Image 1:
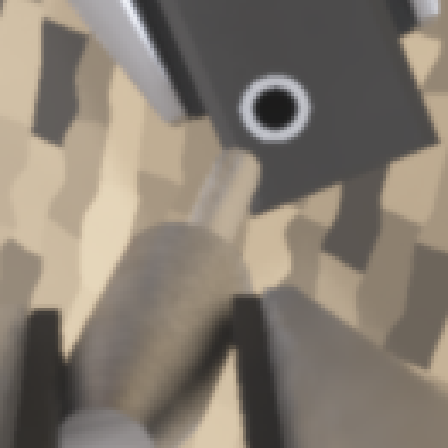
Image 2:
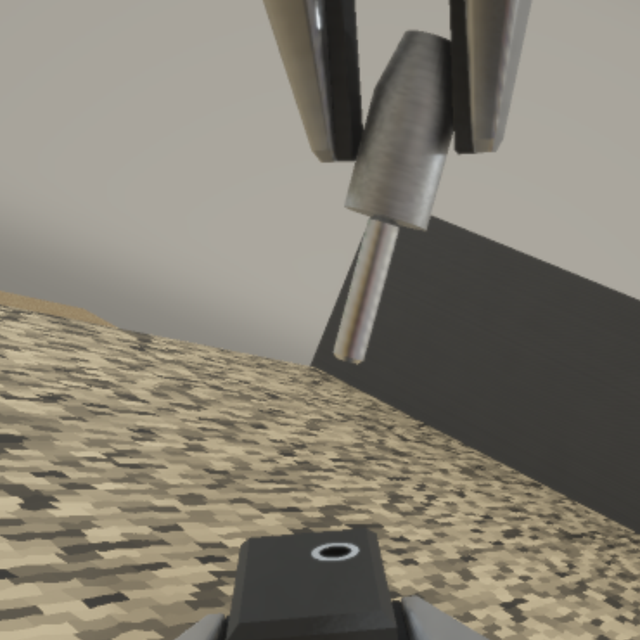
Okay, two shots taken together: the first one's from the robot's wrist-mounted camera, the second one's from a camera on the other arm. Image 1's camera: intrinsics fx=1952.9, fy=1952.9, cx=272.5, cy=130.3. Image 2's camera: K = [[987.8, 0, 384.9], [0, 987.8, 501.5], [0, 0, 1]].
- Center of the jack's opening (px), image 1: (275, 108)
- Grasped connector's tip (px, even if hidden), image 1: (239, 166)
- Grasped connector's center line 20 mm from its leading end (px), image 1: (178, 295)
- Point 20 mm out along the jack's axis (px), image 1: (290, 172)
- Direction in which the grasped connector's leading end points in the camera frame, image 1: [0.21, -0.47, 0.86]
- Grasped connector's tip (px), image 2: (347, 360)
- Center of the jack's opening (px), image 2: (335, 551)
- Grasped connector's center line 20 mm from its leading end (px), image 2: (389, 202)
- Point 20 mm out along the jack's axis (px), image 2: (323, 412)
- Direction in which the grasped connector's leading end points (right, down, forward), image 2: [-0.27, 0.94, 0.21]
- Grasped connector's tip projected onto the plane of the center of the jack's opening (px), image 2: (361, 562)
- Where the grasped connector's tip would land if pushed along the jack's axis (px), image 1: (224, 79)
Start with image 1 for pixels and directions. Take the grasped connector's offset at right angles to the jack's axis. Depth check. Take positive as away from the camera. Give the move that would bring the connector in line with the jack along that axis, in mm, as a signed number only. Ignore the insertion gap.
+4.0
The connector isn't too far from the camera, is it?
No, it isn't.
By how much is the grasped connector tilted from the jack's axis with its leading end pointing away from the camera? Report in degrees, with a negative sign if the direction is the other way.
-9
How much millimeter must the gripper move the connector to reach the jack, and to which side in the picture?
4.3 mm to the right
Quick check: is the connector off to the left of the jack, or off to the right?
It's off to the left.
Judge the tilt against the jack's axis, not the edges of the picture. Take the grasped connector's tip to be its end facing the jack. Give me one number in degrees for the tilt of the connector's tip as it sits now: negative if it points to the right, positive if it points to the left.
-18°
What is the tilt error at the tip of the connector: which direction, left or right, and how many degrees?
Right, 18°
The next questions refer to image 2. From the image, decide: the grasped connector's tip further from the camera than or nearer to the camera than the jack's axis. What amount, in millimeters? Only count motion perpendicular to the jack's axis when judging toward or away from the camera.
Nearer, 4.7 mm
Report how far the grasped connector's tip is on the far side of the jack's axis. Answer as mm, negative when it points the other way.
-4.7
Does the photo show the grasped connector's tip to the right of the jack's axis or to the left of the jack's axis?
Right
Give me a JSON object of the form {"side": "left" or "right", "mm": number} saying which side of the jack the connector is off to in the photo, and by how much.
{"side": "right", "mm": 3.5}
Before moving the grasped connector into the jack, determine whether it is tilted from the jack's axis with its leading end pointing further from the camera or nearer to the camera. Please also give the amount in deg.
Nearer, 5°
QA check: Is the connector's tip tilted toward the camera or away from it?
The tip is tilted 5° toward the camera.
